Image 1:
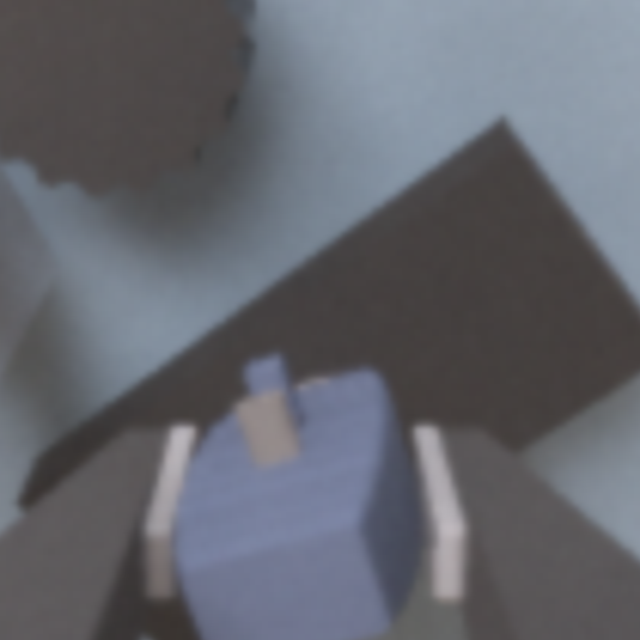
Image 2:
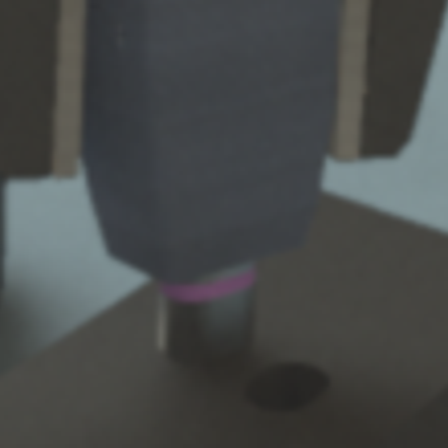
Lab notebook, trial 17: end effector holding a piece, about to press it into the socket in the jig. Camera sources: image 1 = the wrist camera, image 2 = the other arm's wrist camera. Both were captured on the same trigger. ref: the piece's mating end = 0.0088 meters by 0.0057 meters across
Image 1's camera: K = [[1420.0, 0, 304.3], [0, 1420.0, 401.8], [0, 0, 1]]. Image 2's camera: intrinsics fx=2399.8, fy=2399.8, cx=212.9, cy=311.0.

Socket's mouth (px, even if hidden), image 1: (364, 453)
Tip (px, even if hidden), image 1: (323, 401)
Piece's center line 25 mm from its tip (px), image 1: (309, 476)
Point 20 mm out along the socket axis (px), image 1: (365, 539)
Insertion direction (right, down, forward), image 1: [0.03, -0.42, 0.90]
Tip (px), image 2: (208, 347)
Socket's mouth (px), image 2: (286, 386)
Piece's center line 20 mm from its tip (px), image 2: (205, 133)
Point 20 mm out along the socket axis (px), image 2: (306, 181)
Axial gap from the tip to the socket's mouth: 0.5 mm
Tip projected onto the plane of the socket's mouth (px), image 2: (207, 352)
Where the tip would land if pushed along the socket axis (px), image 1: (323, 399)

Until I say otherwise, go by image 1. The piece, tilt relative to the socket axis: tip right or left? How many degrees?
2° right

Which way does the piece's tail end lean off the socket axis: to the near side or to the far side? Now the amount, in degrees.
8° to the near side

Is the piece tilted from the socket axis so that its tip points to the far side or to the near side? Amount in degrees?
8° to the far side

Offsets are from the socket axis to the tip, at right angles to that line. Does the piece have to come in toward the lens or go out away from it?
out

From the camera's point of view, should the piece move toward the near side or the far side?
Toward the far side.

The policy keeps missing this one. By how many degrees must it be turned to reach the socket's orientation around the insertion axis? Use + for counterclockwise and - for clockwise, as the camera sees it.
20°

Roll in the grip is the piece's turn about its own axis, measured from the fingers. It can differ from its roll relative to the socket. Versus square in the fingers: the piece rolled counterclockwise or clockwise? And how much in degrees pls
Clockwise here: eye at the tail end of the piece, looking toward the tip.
18° counterclockwise

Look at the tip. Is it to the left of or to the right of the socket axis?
Left

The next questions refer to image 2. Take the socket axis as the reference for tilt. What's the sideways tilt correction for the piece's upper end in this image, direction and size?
Right, 5°

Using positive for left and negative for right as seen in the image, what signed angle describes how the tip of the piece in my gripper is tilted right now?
-5°
